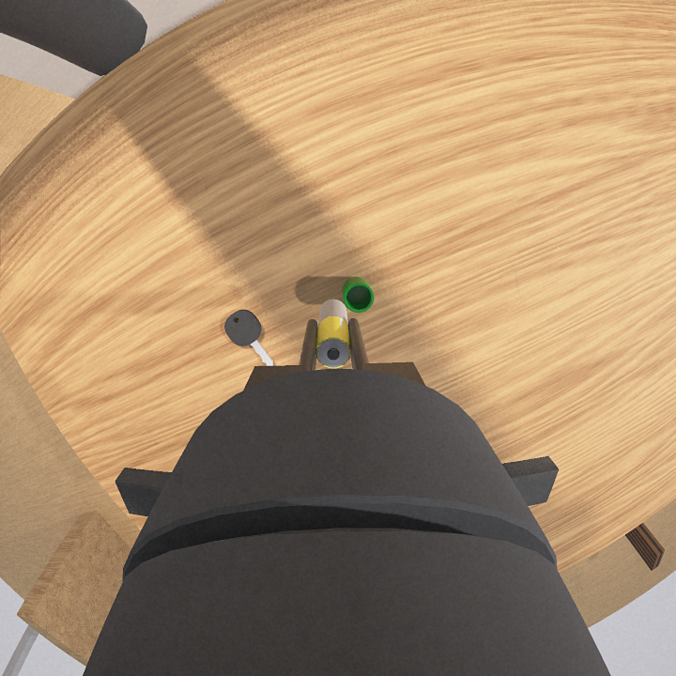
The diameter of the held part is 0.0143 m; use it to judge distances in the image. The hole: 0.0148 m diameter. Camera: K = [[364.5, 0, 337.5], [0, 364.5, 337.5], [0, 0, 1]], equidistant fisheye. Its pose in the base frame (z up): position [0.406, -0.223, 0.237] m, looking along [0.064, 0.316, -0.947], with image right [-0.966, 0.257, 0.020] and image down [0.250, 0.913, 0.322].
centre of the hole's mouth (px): (358, 298)
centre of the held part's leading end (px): (333, 311)
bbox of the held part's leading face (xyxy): [319, 299, 346, 324]
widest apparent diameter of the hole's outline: 25 px
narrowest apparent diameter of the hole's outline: 24 px
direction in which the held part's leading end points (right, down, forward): [-0.01, -0.40, 0.91]

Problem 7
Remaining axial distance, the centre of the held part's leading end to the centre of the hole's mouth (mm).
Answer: Hard to tell from nearly end-on: about 12 to 35 mm. A look from the side would settle it.
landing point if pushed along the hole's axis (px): (332, 300)
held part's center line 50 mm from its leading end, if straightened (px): (334, 343)

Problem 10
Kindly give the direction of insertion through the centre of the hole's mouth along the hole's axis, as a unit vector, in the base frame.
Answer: [0.00, 0.00, -1.00]

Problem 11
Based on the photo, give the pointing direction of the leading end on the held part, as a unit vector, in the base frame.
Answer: [-0.03, -0.08, -1.00]

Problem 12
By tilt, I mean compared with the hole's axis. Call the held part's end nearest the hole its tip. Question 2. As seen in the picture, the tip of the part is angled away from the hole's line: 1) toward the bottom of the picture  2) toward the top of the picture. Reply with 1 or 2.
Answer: 2

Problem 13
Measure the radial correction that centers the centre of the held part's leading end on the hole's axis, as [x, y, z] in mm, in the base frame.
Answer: [-15.5, 2.3, 0.0]

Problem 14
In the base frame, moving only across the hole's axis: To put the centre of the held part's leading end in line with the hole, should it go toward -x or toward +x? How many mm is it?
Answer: -x, 15.5 mm

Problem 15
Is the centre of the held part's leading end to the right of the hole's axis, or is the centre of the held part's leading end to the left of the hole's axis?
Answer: left

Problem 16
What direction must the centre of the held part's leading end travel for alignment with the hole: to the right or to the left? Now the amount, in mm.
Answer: right, 15.5 mm

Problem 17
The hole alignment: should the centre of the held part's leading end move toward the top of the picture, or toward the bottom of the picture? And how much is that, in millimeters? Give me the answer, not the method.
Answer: up, 1.7 mm

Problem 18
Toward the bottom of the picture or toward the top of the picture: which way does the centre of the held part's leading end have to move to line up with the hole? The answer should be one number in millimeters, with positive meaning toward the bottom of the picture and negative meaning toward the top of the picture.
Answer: -1.7

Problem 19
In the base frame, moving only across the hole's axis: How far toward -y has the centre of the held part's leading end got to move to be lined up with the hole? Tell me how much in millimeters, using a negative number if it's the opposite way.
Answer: -2.3
